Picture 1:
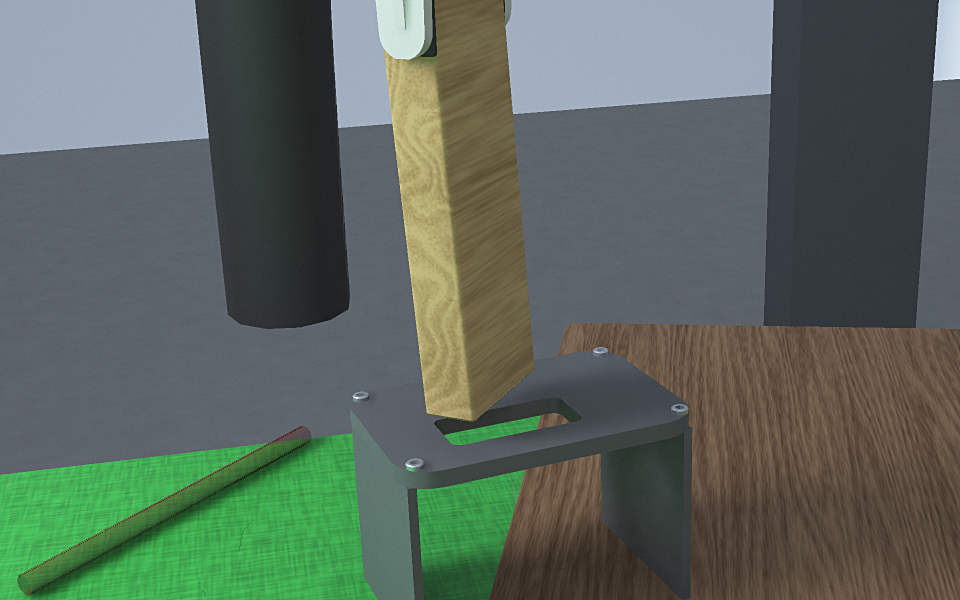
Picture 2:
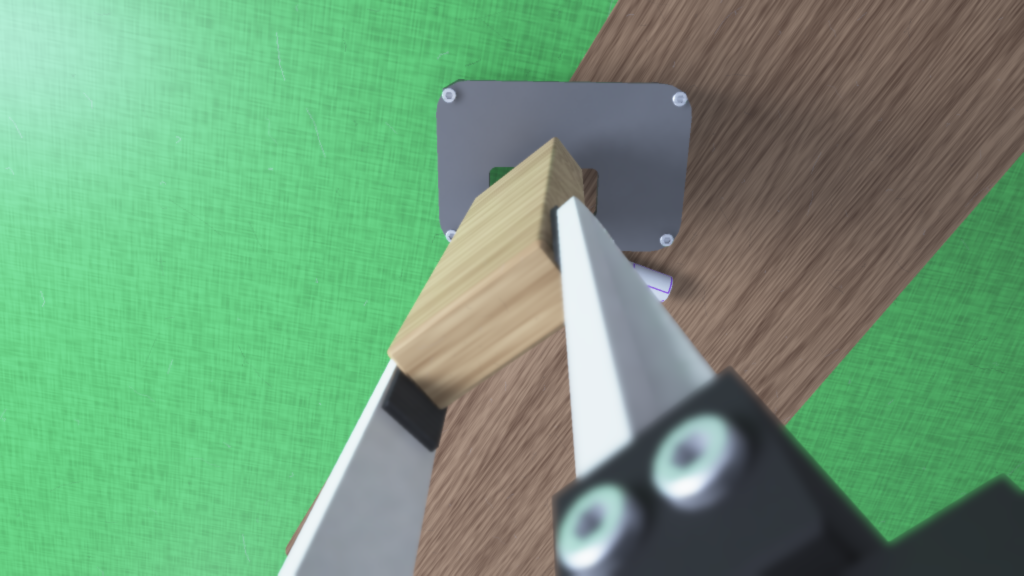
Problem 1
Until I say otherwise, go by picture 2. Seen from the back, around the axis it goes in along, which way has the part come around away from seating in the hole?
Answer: Counterclockwise

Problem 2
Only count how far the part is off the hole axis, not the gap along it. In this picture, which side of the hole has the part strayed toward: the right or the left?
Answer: It has strayed toward the left.

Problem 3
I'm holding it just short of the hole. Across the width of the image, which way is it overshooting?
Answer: To the left.

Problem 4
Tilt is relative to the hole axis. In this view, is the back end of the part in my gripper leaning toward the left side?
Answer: Yes

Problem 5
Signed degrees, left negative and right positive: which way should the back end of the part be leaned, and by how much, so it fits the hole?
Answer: +3°

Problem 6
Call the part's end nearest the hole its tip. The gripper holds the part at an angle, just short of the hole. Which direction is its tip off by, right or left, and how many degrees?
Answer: Right, 3 degrees

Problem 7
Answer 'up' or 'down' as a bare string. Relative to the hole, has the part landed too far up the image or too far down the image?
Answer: up

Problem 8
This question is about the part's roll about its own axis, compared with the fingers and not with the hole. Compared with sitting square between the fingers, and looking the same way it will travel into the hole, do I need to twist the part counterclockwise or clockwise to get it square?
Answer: counterclockwise

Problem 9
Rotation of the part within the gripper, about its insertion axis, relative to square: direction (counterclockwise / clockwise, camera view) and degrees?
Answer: clockwise, 4°
